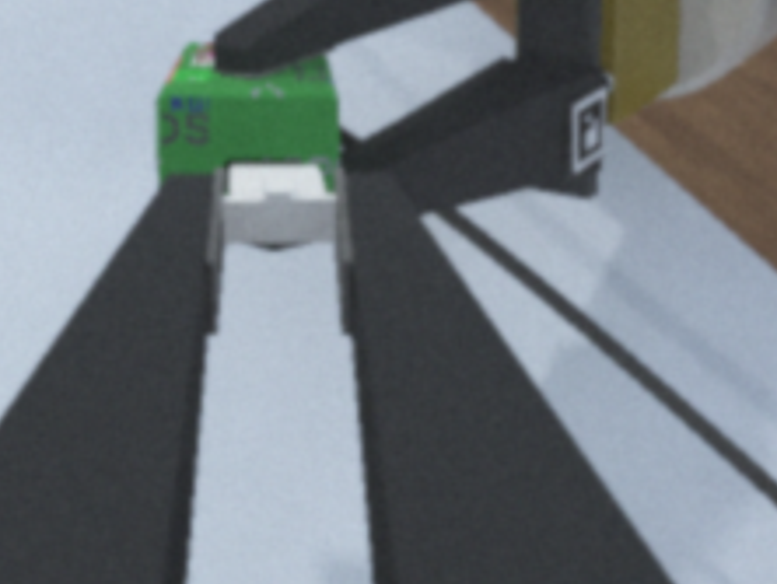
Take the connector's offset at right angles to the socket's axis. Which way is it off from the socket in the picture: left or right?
Right
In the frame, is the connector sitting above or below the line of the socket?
Above
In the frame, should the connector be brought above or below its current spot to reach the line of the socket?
Below
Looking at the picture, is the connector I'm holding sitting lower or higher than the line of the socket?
higher
